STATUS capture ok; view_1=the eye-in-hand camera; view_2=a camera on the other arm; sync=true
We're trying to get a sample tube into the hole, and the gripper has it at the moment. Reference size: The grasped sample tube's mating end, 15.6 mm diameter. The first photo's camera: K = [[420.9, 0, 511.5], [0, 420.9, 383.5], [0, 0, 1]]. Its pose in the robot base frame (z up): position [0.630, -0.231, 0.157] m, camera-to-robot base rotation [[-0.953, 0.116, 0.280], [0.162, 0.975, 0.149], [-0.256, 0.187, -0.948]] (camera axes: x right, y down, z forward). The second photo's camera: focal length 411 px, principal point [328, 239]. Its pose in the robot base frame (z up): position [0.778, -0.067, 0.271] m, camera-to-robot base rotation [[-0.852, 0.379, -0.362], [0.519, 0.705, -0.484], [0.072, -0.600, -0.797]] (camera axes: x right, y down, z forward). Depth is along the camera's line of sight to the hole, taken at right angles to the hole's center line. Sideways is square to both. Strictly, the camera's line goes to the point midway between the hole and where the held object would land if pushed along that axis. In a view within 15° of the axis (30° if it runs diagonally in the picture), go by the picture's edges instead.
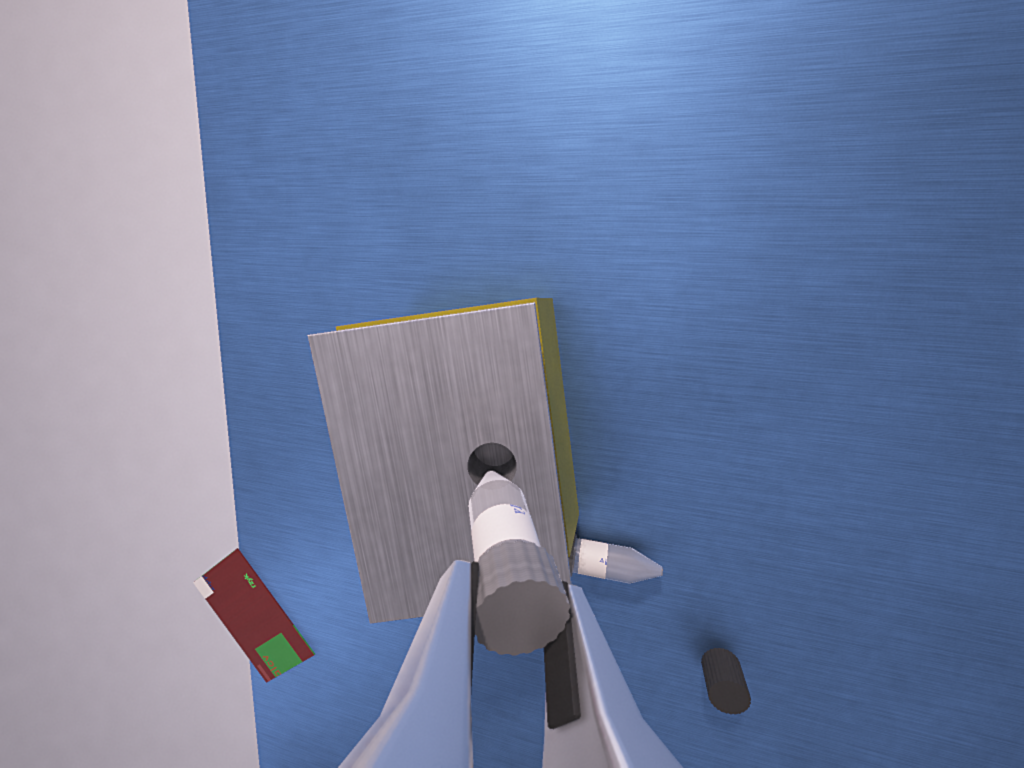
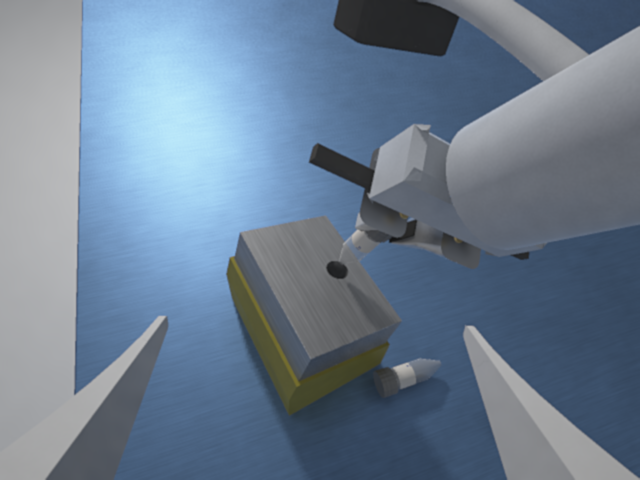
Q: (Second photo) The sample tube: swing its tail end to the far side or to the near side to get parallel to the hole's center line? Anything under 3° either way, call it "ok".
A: ok

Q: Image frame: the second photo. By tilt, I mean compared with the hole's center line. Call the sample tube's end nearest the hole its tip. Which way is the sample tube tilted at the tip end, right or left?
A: Left
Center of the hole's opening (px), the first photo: [492, 466]
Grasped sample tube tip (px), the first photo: [490, 476]
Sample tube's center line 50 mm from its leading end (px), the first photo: [521, 615]
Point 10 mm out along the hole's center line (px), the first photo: [490, 477]
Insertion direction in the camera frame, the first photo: [0.00, -0.16, 0.99]
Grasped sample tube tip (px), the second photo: [341, 261]
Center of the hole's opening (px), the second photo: [337, 269]
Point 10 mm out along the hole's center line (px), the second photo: [342, 260]
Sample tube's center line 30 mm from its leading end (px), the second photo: [366, 238]
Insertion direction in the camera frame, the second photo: [-0.30, 0.67, 0.68]
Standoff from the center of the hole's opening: 8.7 mm
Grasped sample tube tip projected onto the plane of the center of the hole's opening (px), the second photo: [337, 269]
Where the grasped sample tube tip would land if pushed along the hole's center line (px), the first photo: [492, 466]

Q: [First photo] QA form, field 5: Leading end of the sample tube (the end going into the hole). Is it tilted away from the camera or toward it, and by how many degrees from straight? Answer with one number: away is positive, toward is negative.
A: -10°

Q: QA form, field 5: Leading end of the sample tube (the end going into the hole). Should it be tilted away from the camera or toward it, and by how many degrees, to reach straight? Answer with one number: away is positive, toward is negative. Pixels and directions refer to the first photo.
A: 10°
